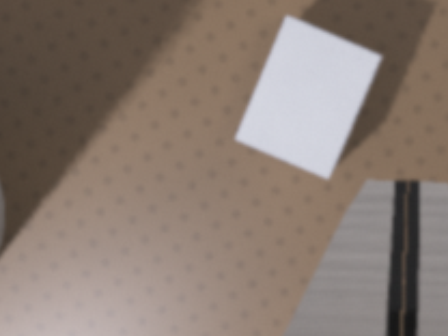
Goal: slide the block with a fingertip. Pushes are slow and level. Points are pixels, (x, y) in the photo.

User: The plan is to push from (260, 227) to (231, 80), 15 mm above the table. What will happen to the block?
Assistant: It slides, and turns clockwise by about 40° (seen from above).
